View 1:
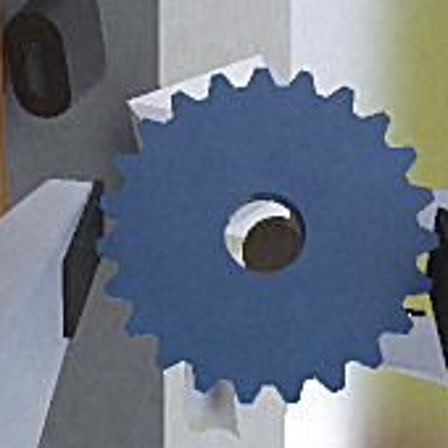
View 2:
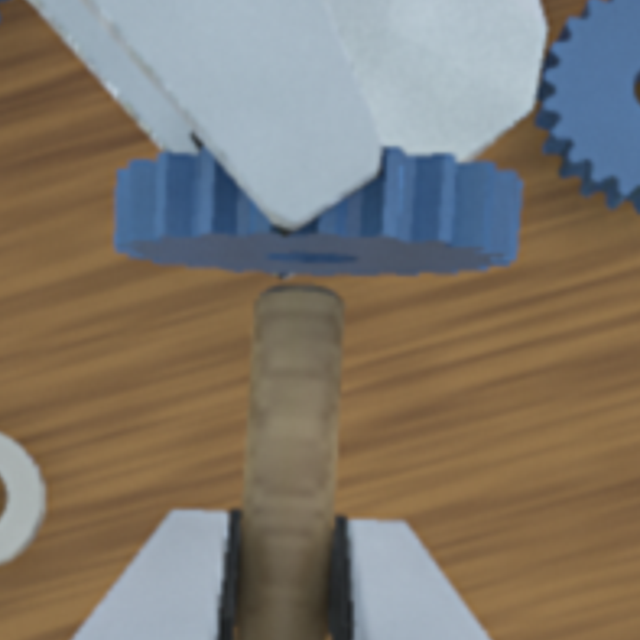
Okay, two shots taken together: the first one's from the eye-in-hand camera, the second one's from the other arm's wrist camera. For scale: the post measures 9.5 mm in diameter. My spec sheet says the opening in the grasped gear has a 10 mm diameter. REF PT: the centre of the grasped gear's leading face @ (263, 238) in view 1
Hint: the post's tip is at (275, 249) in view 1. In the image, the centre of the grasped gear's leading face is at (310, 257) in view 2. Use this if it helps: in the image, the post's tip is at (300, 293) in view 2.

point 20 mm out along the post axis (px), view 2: (310, 107)
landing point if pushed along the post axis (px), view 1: (268, 242)
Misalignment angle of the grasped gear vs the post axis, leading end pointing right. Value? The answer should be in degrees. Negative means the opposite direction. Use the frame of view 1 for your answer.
-10.9
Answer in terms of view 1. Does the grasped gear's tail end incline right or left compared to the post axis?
right
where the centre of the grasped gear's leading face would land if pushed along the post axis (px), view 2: (308, 296)
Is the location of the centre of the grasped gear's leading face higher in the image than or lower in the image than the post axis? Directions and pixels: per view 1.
higher
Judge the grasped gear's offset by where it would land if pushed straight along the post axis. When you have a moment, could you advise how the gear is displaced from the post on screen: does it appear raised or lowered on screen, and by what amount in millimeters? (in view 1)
Raised, 1.0 mm
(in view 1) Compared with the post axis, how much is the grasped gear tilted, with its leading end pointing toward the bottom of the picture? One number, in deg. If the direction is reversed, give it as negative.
-1.3
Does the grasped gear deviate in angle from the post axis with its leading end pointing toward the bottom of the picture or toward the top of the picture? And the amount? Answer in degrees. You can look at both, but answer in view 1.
up, 1.3°
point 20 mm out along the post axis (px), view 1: (248, 230)
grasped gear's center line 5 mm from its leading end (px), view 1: (264, 234)
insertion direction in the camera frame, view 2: [-0.06, 1.00, -0.07]
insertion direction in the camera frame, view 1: [0.27, 0.15, 0.95]
